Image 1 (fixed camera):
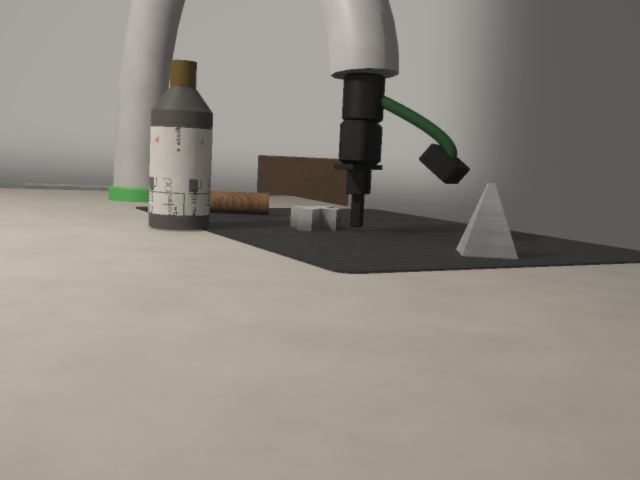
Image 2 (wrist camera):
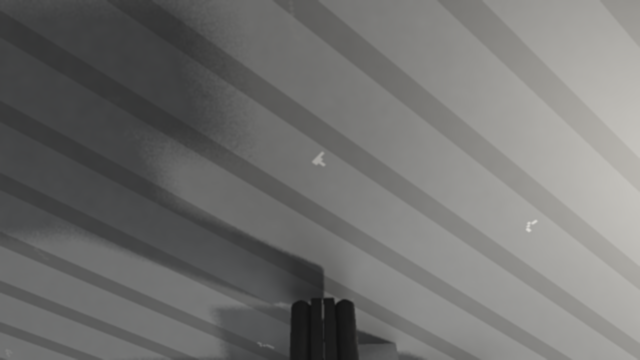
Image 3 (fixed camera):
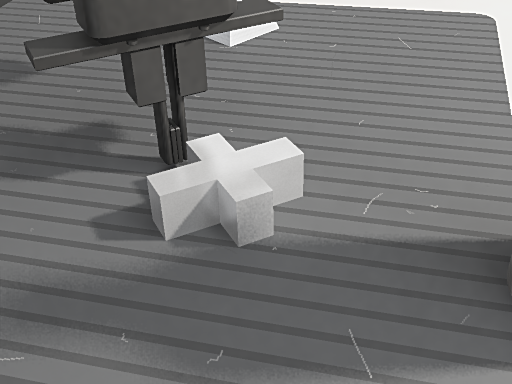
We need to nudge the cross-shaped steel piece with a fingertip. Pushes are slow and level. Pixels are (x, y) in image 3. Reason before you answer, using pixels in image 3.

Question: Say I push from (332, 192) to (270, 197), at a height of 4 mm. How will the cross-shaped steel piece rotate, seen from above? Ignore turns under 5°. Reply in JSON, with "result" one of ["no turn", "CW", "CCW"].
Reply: Center of mass: (228, 186)
The line of the push goes through the center of mass.
The fingertip meets that side 68° from head-on, so it slides along it, and the force ends up right of the center of mass.
That turns it counterclockwise.
Answer: {"result": "CCW"}
